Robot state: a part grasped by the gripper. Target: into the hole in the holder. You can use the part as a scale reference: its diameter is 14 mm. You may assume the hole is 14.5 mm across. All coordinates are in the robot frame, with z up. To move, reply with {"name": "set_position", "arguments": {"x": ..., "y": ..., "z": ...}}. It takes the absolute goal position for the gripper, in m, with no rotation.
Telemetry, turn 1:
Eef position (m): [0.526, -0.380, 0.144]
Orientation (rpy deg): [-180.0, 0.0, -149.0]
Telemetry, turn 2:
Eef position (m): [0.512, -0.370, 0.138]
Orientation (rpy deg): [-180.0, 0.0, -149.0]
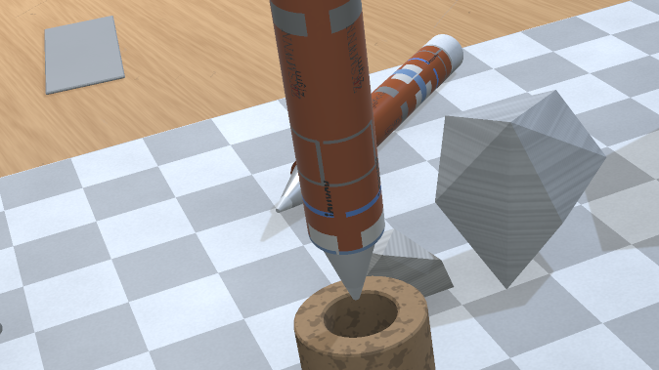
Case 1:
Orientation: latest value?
[-180.0, 0.0, -149.0]
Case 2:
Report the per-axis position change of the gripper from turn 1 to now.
[-0.014, 0.010, -0.006]
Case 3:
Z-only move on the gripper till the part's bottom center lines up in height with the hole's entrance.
{"name": "set_position", "arguments": {"x": 0.512, "y": -0.370, "z": 0.134}}
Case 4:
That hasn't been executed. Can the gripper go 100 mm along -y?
{"name": "set_position", "arguments": {"x": 0.512, "y": -0.470, "z": 0.138}}
